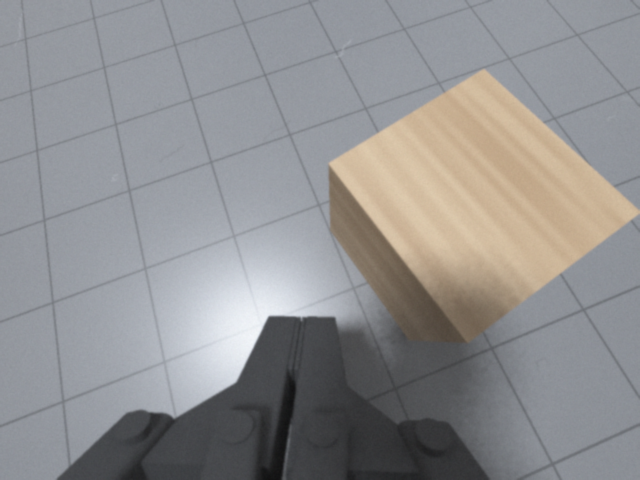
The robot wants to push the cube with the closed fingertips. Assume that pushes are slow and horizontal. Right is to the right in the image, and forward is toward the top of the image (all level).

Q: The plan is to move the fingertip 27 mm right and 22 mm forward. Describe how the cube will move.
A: It slides along with almost no turn.
